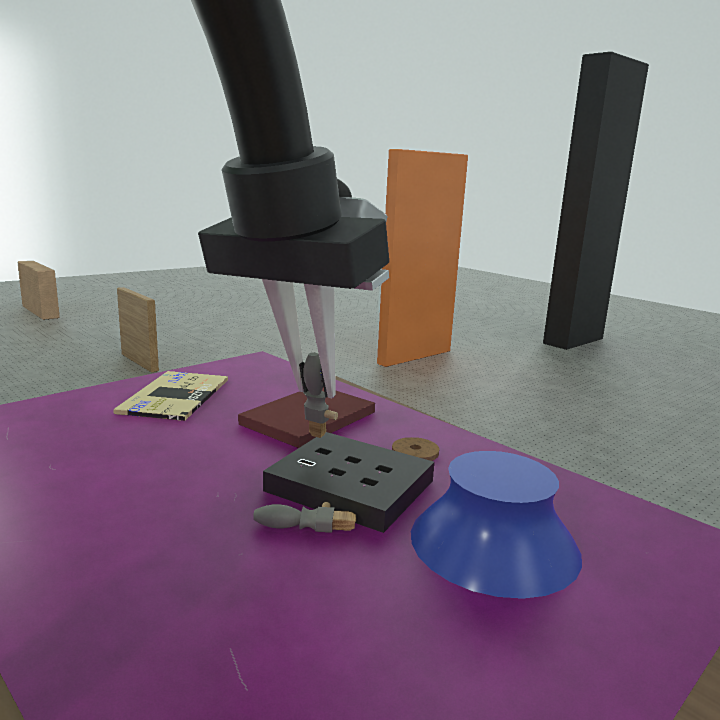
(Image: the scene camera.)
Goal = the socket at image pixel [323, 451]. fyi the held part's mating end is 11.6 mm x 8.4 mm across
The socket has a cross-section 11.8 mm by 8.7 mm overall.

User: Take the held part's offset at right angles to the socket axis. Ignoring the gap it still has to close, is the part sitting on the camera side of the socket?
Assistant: Yes
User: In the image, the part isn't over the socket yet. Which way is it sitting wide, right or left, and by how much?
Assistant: Left, 4.7 mm
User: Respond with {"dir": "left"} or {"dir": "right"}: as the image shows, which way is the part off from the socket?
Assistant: {"dir": "left"}
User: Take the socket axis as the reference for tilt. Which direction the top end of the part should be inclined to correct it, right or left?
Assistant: It should be inclined to the right.
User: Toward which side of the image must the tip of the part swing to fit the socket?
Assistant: Left
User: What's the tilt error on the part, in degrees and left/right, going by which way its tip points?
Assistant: 4.3° right
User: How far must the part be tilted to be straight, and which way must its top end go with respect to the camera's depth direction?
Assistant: 5.6 degrees, top end away from the camera
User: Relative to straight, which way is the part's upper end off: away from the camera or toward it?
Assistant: Its upper end is off toward the camera.
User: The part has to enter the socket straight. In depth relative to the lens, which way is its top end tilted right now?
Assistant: Toward the lens
